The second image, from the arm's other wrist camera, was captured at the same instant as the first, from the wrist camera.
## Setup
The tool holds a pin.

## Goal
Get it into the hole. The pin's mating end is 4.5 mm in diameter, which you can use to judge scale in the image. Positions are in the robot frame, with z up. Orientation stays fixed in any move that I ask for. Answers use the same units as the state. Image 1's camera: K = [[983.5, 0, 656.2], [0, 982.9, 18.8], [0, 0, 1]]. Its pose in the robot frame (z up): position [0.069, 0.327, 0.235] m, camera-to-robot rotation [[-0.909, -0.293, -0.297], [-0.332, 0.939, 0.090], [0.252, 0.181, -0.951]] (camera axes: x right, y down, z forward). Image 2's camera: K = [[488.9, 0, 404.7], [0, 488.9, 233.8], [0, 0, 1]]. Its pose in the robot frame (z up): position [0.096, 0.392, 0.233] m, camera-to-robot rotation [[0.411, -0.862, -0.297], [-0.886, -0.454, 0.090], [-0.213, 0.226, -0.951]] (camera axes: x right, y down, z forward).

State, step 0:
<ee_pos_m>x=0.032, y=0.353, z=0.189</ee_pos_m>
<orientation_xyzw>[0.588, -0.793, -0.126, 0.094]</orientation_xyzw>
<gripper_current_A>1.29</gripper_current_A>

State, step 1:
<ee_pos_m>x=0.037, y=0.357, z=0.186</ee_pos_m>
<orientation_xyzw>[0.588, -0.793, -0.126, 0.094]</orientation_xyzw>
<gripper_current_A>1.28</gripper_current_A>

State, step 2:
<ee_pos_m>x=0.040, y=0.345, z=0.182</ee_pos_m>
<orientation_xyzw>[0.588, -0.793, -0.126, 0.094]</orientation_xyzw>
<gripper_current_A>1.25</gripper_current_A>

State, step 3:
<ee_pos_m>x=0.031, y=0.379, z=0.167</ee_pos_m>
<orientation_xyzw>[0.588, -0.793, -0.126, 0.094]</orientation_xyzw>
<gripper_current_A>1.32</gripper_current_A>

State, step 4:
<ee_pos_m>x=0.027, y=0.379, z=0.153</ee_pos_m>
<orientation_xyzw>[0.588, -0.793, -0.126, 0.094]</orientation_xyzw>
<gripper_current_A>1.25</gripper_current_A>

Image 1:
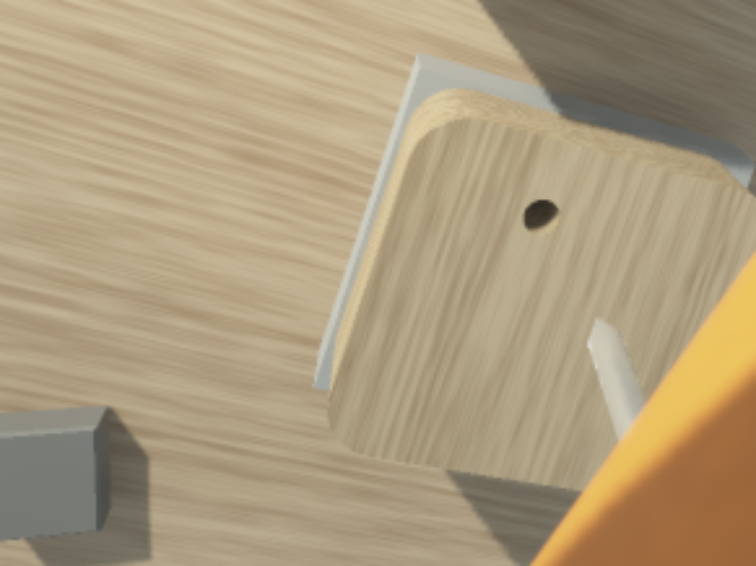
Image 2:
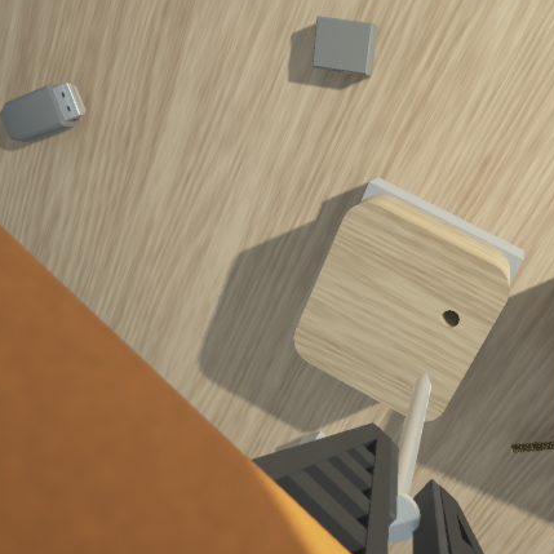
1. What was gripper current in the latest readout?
1.25 A

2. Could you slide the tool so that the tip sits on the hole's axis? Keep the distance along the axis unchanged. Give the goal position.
x=0.031, y=0.378, z=0.153

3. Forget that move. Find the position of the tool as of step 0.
x=0.032, y=0.353, z=0.189
